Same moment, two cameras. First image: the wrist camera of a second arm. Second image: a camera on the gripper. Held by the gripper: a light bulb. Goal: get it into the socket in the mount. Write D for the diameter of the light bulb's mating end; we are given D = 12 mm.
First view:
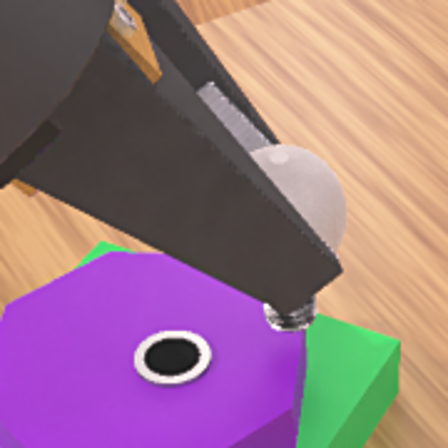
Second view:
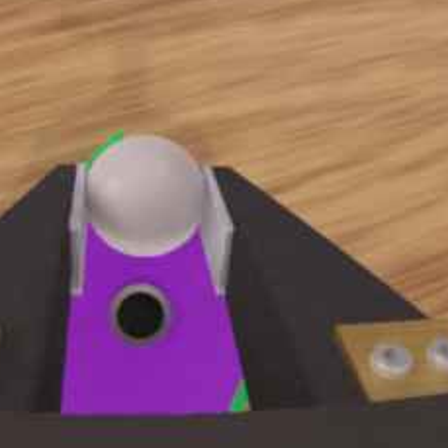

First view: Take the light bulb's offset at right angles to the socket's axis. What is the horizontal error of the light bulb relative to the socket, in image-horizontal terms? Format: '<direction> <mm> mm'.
right 27.6 mm

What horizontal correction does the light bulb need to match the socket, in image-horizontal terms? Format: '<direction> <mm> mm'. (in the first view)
left 27.6 mm

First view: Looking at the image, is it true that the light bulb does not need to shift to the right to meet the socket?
Yes

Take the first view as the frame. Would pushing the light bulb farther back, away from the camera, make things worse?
Yes

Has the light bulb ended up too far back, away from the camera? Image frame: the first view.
Yes
